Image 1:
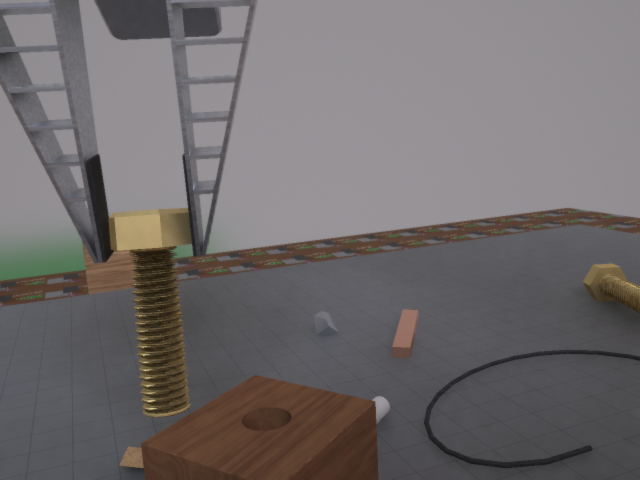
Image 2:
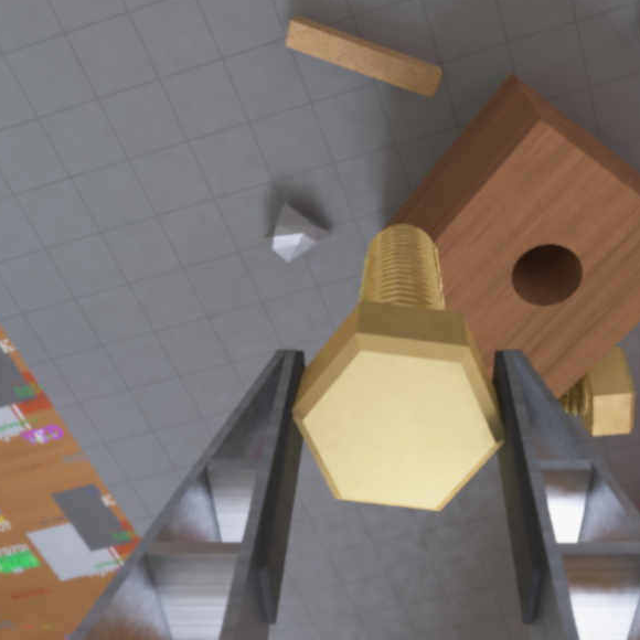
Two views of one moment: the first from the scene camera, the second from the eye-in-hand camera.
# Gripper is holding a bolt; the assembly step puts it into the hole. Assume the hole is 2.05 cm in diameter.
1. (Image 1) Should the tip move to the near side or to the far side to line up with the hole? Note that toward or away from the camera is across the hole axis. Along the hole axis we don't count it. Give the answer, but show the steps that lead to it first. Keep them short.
Image 1: tip at (166, 410), hole at (266, 418)
Image 2: tip at (402, 256), hole at (546, 275)
Let g be the gap along the axis, d the offset away from image 1's camera, and s the offset to the right in image 1
s ≈ -40.5 mm
In image 1 it looks 7.7 mm out along the axis: 0.89 g + 0.45 d + 0.04 s = 7.7
In image 2 it looks -18.5 mm out along the axis: 0.53 g - 0.82 d + 0.24 s = -18.5
Solving: g = 3.8 mm, d = 13.2 mm
Answer: Near side
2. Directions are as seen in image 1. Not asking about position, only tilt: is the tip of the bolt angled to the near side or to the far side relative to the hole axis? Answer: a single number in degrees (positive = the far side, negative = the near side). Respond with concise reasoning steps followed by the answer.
If it were straight, the bolt would be seen about 65° from end-on
It's seen about 73° from end-on
Its tail end leans 73 - 65 = 8° to the far side, so its tip points to the near side
Answer: -8
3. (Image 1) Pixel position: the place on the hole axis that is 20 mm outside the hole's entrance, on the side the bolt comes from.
(263, 373)
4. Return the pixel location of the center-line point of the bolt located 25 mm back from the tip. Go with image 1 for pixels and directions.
(161, 351)
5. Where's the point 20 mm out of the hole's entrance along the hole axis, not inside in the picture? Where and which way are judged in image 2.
(561, 313)
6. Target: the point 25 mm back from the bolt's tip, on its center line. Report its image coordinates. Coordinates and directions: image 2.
(401, 291)
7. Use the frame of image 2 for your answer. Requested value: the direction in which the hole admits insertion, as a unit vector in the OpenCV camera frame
[0.00, -0.42, 0.91]
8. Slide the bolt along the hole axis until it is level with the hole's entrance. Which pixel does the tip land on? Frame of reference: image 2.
(402, 250)
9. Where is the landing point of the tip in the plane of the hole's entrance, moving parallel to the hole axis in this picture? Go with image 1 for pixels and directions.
(167, 418)
